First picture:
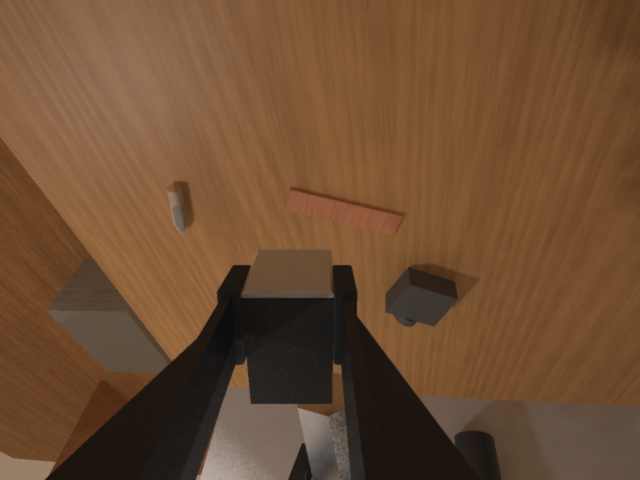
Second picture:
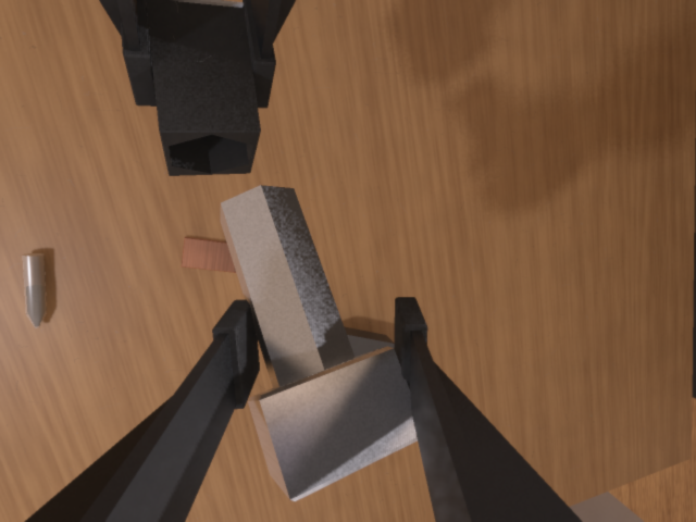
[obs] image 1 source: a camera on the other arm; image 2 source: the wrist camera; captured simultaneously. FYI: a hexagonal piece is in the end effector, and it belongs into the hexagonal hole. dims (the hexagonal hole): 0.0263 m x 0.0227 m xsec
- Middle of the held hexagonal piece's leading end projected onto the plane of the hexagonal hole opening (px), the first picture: (328, 362)
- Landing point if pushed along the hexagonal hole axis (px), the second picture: (250, 162)
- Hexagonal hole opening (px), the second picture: (211, 155)
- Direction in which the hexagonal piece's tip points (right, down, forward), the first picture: [-0.16, -0.95, -0.28]
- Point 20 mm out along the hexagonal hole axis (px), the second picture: (219, 221)
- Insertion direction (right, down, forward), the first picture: [0.00, -0.92, -0.39]

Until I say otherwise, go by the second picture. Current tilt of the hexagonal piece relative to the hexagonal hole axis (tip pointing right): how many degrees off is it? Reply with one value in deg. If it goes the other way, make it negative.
-10

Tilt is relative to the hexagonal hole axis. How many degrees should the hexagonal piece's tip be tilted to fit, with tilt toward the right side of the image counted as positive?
10°

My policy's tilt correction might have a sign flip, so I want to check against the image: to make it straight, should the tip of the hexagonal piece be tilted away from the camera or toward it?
The tip should be tilted toward the camera.

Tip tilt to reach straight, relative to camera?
5° toward the camera.
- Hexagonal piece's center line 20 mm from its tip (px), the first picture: (335, 434)
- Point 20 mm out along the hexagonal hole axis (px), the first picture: (295, 415)
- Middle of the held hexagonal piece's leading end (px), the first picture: (327, 391)
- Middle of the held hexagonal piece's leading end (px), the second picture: (256, 204)
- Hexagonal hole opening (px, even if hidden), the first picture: (294, 372)

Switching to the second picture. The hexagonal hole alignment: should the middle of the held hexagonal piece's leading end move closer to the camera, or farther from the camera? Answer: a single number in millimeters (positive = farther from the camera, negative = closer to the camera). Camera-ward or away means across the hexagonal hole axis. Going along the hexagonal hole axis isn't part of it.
-7

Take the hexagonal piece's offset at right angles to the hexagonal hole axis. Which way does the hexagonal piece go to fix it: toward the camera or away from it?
Toward the camera, 7 mm.

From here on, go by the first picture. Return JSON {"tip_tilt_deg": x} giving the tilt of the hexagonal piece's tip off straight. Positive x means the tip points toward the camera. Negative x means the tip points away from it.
{"tip_tilt_deg": -7}

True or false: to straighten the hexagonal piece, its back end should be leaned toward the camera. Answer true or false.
false
